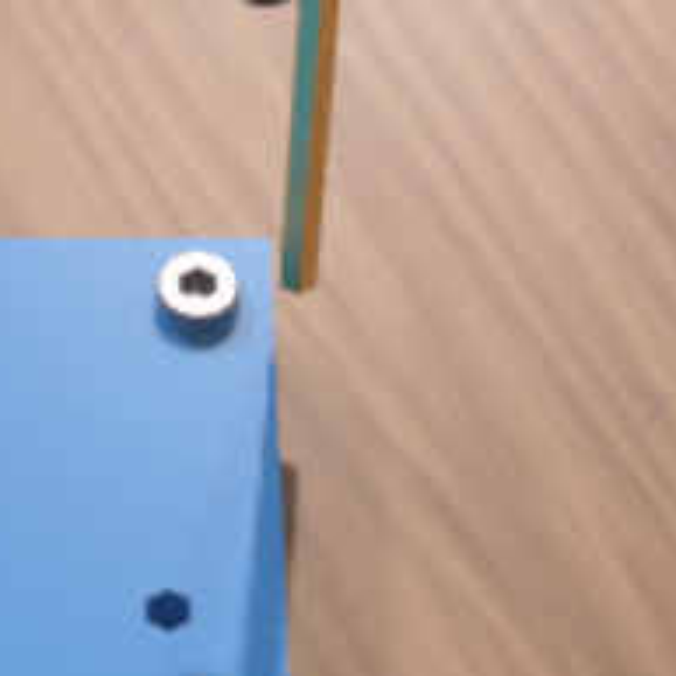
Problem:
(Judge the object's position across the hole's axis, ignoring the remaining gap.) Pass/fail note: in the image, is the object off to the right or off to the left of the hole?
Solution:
Off to the right

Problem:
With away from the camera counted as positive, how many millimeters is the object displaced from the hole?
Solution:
29.0 mm
